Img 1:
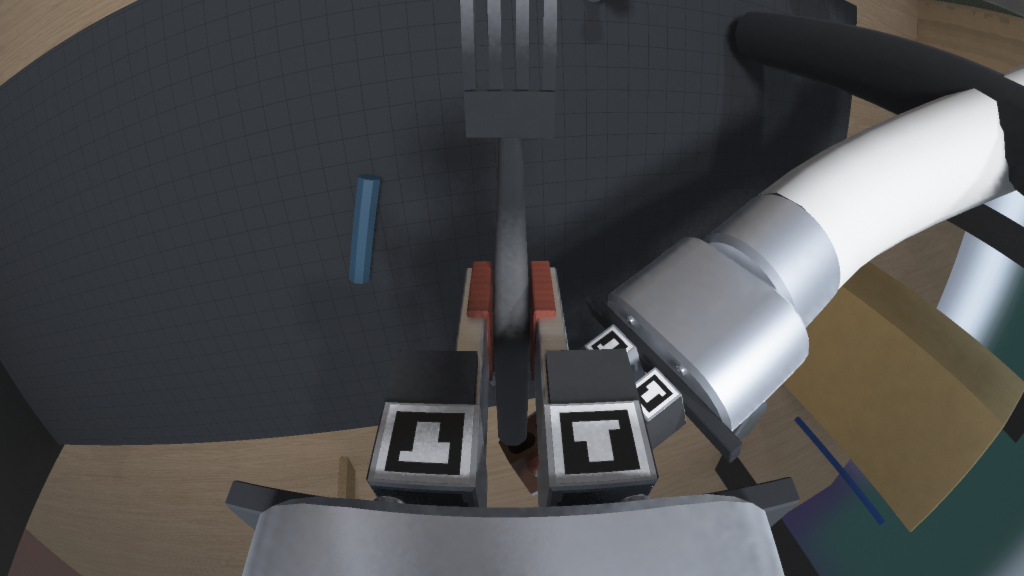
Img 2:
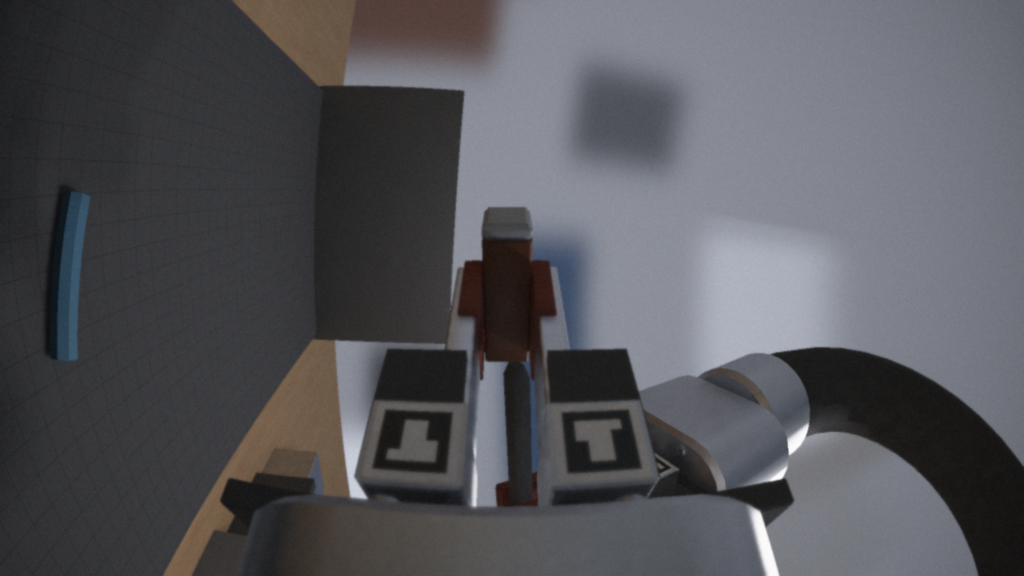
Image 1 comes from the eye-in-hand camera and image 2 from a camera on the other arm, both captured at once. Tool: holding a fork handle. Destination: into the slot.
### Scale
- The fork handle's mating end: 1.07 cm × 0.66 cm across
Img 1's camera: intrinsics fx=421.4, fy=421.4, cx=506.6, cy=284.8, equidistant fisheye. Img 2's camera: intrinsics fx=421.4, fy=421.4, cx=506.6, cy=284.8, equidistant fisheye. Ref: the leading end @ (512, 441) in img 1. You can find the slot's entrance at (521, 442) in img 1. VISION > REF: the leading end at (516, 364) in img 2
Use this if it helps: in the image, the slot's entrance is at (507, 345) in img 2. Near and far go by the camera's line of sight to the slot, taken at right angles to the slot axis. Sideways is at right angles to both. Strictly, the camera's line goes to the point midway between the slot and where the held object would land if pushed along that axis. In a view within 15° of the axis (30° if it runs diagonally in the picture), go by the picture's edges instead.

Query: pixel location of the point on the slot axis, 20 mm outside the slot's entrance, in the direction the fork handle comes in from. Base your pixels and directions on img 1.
(508, 419)
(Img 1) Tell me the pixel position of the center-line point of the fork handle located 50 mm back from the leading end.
(511, 350)
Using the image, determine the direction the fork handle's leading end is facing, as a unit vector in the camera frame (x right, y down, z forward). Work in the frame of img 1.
[0.01, 0.80, 0.60]
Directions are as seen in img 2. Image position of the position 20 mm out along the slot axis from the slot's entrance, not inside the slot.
(507, 394)
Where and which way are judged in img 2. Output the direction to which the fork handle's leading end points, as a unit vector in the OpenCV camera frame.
[-0.04, -0.98, -0.20]
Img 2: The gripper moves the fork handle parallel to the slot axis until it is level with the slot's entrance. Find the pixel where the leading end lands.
(516, 339)
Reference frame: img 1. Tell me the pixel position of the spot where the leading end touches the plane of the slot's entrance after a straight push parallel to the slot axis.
(518, 451)
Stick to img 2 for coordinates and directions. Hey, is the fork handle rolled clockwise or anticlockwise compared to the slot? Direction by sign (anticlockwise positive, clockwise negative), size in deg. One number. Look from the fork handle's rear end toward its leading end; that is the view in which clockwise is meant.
-29
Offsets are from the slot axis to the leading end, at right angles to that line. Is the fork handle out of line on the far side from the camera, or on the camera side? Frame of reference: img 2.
On the far side from the camera, 2.9 mm.
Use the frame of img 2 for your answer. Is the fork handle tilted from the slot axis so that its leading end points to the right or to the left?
left
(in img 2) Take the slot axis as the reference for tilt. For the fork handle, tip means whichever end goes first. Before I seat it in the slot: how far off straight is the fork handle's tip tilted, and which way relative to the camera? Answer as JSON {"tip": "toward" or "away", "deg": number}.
{"tip": "away", "deg": 16}
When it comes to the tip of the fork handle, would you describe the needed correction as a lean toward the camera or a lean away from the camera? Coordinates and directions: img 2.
Toward
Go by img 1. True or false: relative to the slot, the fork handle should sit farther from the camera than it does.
True
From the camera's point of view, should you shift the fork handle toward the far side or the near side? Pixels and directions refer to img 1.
The far side
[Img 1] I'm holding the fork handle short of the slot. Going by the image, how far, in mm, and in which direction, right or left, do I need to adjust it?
2.8 mm, right
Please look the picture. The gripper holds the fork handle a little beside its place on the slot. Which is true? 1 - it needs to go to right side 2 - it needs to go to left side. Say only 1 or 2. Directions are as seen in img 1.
1
